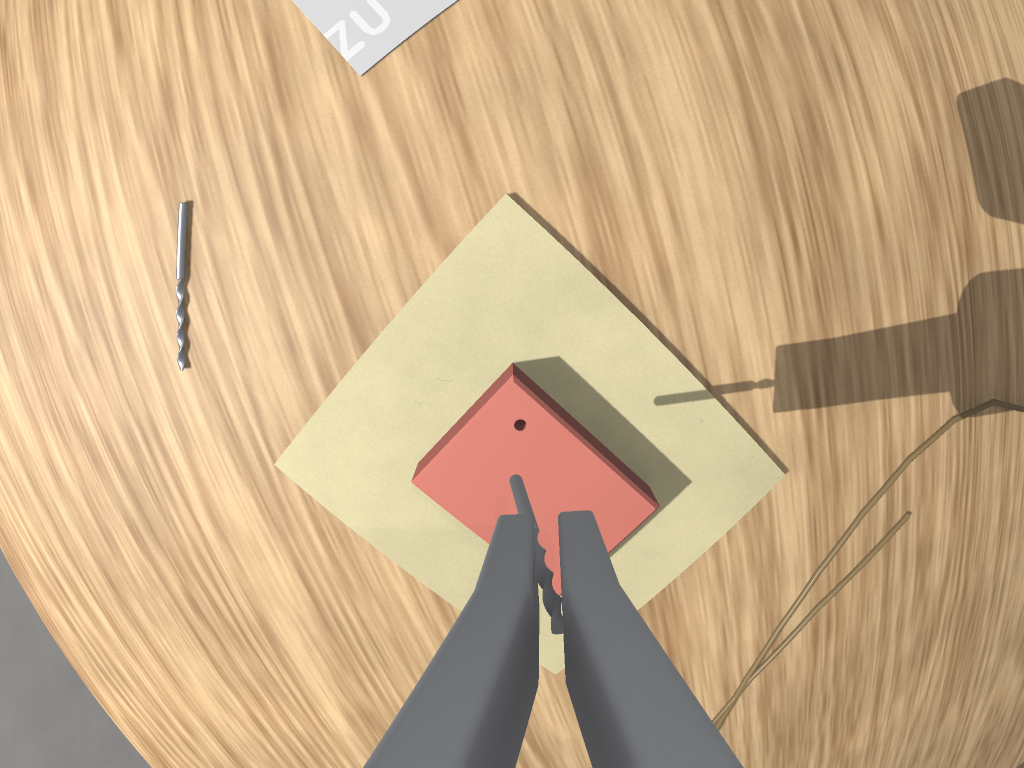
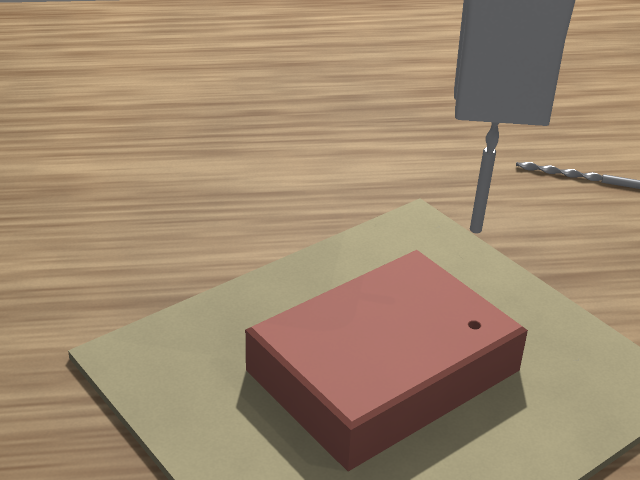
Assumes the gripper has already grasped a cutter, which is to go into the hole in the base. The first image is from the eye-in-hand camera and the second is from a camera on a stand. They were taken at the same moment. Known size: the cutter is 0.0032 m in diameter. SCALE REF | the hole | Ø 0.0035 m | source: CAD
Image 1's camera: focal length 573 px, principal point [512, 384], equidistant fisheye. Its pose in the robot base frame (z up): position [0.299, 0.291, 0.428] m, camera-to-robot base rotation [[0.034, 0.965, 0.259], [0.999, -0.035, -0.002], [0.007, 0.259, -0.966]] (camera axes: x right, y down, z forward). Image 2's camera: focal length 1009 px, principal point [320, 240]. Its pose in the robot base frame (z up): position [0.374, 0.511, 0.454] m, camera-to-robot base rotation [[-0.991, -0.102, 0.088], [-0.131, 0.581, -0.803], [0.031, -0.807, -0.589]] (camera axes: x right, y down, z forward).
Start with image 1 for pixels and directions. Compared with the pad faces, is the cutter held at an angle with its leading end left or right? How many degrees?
9° left

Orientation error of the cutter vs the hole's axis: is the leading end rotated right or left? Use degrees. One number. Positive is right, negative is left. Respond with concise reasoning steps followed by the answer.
Leading end at [515, 480]
50 mm back along its center line: [551, 598]
If it were straight, that would be at [519, 603]
The difference has a component of 32.7 px right
At about 6.04 px/mm, that's 32.7 / 6.04 = 5.4 mm
Its rear end leans asin(5.4 / 50) = 6° that way, so its leading end points left
So: -6

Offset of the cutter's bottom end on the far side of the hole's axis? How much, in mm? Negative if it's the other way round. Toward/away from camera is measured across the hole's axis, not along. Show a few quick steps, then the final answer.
Image 1: leading end at [515, 480], hole at [520, 425]
Image 2: leading end at [475, 230], hole at [474, 324]
Let g be the gap along the axis, d the offset away from image 1's camera, and s the offset to the right in image 1
s ≈ -2.0 mm
In image 1 it looks 13.3 mm out along the axis: 0.33 g + 0.94 d + 0.02 s = 13.3
In image 2 it looks 24.6 mm out along the axis: 0.77 g - 0.07 d - 0.64 s = 24.6
Solving: g = 30.6 mm, d = 3.4 mm
So: 3.4

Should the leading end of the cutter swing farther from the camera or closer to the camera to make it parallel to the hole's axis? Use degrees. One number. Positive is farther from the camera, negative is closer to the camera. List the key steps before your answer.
If it were straight, the cutter would be seen about 25° from end-on
It's seen about 25° from end-on
Its rear end leans 25 - 25 = 0°
So: 0

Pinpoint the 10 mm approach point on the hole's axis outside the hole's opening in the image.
[521, 437]

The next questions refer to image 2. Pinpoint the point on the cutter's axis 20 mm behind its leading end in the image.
[486, 170]

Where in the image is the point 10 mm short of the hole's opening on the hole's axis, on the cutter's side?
[479, 297]

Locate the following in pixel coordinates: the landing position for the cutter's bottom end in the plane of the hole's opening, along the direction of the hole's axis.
[462, 319]

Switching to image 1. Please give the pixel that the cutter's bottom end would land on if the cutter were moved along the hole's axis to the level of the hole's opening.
[514, 436]
